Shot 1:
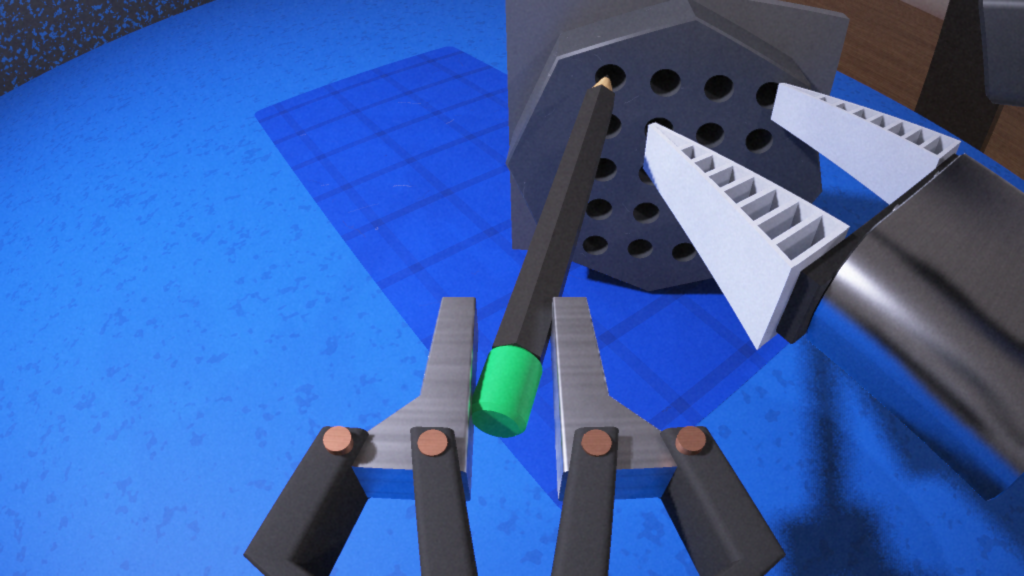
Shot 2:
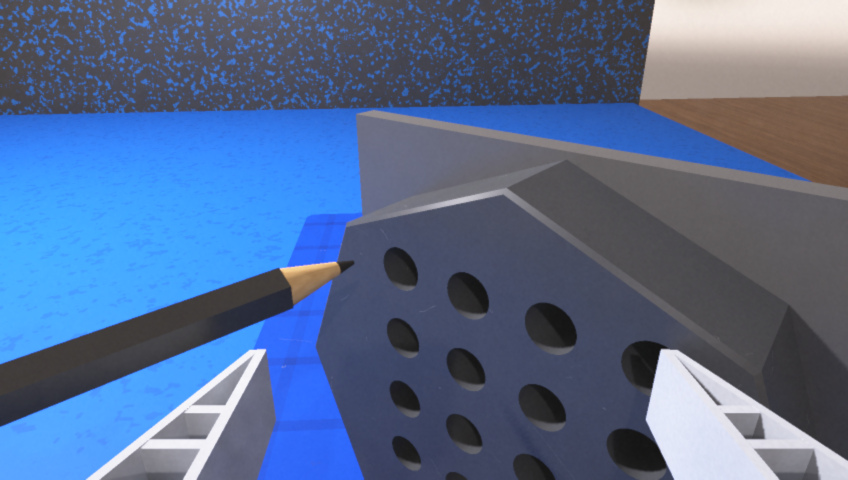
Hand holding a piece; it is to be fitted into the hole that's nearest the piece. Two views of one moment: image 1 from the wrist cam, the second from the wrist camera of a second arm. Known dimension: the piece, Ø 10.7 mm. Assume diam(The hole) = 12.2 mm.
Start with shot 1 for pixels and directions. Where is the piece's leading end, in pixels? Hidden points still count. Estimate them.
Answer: x=607, y=76
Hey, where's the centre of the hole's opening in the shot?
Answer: x=610, y=78
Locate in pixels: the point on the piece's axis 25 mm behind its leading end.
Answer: x=597, y=106
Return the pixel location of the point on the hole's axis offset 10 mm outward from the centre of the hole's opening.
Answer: x=611, y=89
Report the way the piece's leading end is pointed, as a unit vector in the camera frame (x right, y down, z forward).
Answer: [0.26, -0.69, 0.68]
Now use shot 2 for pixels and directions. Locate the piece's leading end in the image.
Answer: x=353, y=262
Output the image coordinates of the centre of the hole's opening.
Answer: x=400, y=269
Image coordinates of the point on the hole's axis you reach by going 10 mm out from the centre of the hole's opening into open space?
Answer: x=373, y=283
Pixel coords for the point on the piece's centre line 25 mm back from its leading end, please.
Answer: x=255, y=299
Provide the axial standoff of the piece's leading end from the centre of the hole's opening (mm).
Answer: 14.2
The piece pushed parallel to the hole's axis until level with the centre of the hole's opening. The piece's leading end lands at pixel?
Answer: x=394, y=242
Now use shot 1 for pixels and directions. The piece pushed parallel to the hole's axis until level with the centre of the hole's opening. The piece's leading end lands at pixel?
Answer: x=606, y=61
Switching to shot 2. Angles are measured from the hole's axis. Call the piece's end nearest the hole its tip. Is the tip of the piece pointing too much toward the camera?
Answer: Yes
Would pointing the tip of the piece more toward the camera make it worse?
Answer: Yes
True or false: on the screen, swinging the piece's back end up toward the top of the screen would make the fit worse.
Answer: True
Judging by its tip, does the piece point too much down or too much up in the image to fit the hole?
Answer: down
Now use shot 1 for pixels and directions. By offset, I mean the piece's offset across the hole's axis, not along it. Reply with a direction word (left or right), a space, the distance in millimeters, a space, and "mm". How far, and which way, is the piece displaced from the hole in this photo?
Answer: left 1.1 mm
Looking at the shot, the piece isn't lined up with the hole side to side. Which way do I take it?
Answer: Right
